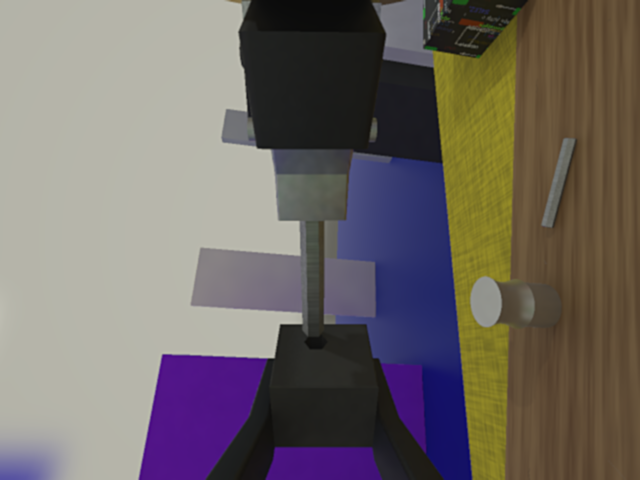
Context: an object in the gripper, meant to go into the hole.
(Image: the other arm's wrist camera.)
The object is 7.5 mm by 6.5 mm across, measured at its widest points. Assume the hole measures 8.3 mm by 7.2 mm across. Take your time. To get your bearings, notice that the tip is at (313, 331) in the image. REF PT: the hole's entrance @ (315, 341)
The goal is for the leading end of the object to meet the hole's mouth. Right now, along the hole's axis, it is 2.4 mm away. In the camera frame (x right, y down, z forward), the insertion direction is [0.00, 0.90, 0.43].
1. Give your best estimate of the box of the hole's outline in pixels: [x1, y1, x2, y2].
[304, 334, 327, 349]

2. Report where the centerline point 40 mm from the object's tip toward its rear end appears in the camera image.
(312, 225)

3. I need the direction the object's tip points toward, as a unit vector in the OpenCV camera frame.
[0.00, 0.90, 0.43]

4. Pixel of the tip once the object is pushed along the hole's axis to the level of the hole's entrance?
(313, 336)

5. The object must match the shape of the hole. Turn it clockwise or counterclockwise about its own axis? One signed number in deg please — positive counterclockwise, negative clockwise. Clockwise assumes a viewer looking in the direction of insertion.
-2

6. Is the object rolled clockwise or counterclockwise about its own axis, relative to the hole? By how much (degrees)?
counterclockwise, 2°

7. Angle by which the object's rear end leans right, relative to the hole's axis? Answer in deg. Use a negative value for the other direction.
0

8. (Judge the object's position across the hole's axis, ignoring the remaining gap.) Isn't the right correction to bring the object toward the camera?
Yes

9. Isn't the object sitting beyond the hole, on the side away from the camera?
Yes
